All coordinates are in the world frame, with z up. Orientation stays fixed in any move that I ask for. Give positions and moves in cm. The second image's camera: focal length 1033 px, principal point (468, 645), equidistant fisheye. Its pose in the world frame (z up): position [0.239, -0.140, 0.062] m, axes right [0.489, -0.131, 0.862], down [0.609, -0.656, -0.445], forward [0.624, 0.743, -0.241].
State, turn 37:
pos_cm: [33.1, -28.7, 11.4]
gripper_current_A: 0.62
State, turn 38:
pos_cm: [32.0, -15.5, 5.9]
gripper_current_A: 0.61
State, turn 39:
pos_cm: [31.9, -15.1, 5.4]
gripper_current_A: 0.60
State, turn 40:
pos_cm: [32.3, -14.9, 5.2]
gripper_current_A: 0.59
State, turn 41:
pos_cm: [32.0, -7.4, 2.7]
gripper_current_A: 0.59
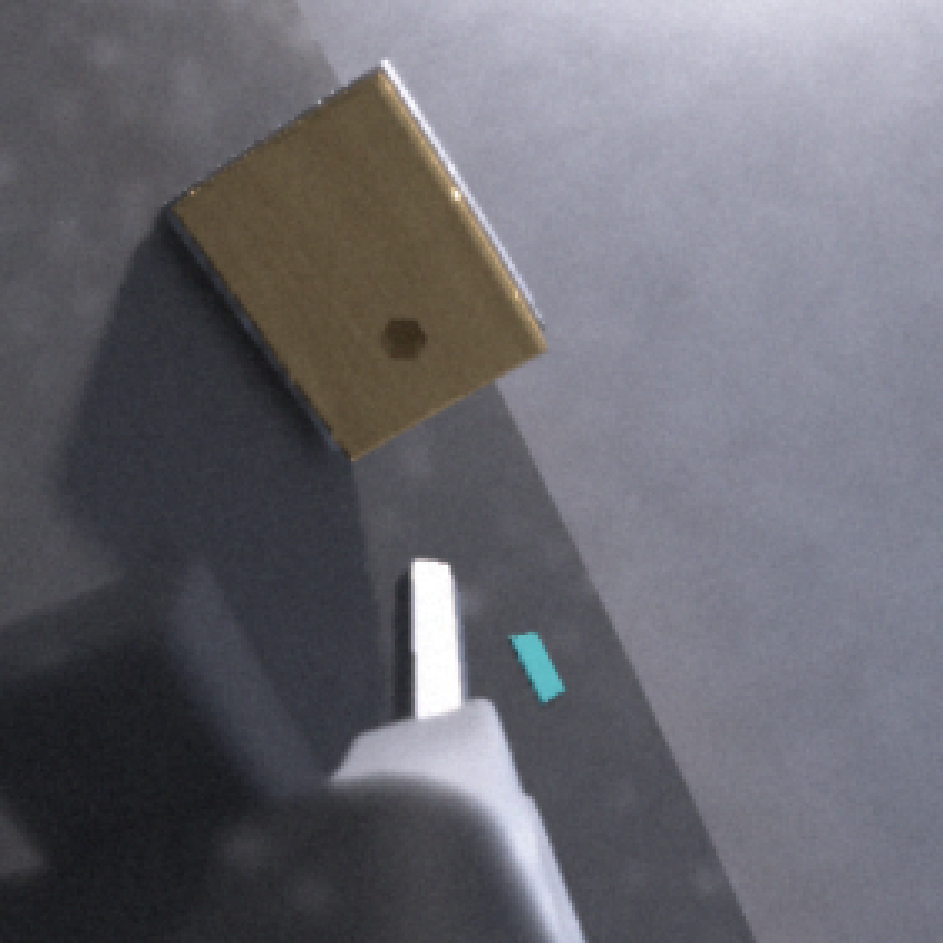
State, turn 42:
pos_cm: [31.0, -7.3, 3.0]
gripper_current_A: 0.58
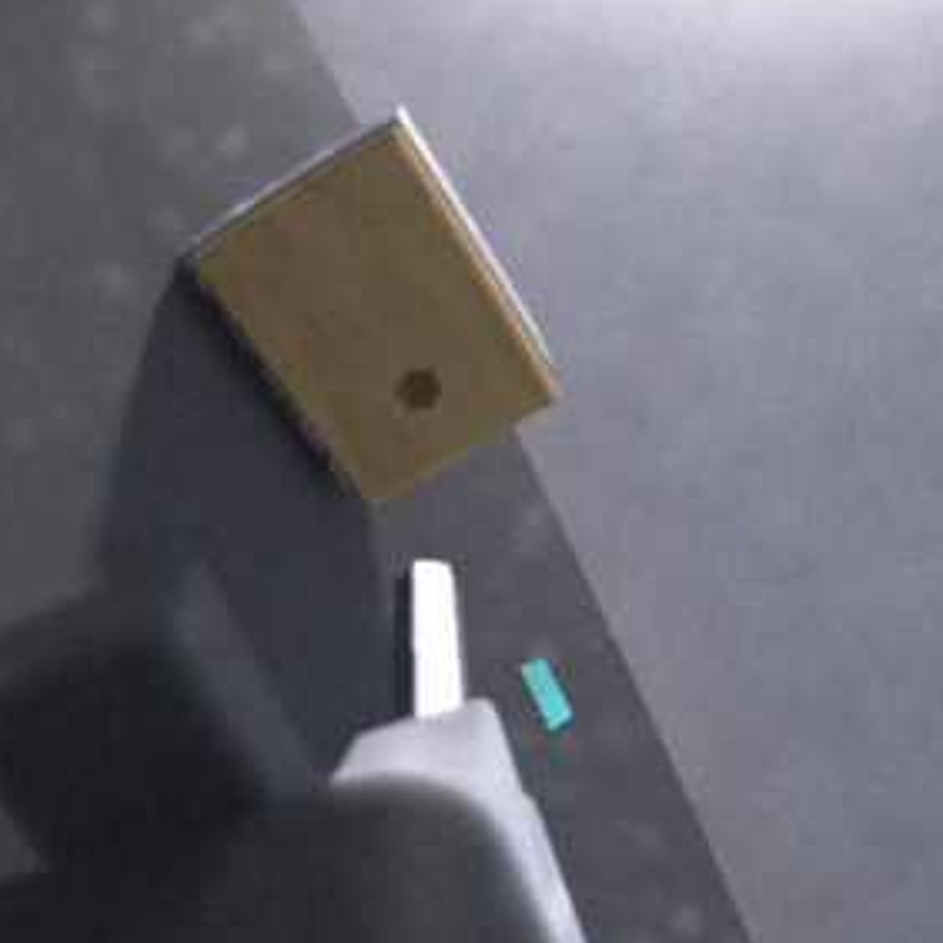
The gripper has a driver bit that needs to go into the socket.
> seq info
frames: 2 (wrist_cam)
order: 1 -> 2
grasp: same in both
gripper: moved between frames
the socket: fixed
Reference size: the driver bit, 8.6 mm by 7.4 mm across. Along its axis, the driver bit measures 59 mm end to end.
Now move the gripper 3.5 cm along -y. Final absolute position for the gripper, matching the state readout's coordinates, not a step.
[31.0, -10.8, 3.0]
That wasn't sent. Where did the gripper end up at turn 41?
[32.0, -7.4, 2.7]
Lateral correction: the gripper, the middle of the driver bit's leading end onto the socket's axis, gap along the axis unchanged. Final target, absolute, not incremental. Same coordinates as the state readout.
[31.0, -7.3, 3.0]
